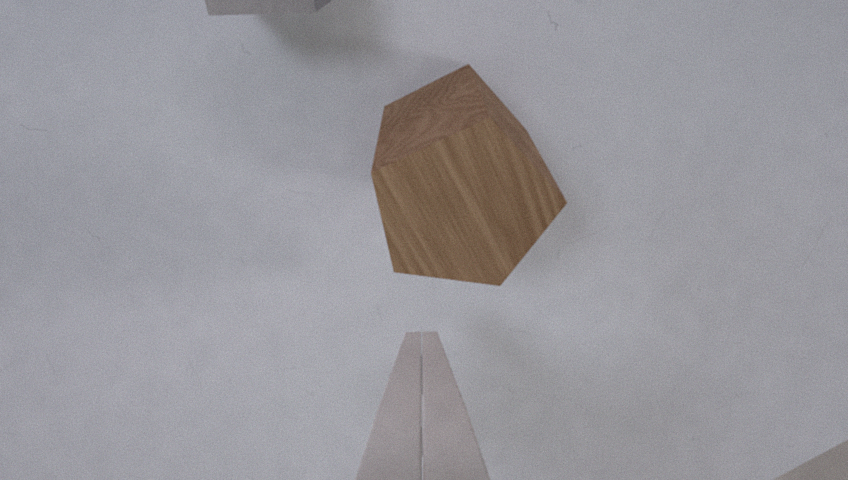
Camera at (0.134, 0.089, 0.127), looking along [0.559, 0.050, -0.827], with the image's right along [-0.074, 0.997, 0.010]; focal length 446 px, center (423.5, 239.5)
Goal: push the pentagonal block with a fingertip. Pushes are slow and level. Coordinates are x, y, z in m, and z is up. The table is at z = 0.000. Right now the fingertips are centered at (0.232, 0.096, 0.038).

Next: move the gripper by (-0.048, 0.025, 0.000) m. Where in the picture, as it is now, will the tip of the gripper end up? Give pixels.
(545, 211)

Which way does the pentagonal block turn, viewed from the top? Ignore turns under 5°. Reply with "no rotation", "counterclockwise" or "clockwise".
counterclockwise

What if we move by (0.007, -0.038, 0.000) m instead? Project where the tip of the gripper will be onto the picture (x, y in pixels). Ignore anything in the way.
(290, 359)

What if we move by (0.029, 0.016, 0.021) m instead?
(469, 474)
